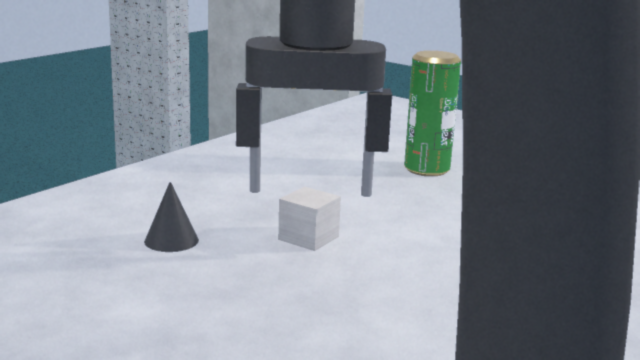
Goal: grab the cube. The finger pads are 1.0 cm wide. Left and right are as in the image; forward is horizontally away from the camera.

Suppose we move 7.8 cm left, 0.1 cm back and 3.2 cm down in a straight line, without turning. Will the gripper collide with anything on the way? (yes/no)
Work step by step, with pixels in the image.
Path of the gripper's tip: (310, 193) to (220, 224)
Height above the table: 5.3 cm to 2.1 cm
After 3.8 cm, a finger hits the cube at (320, 206).
Answer: yes
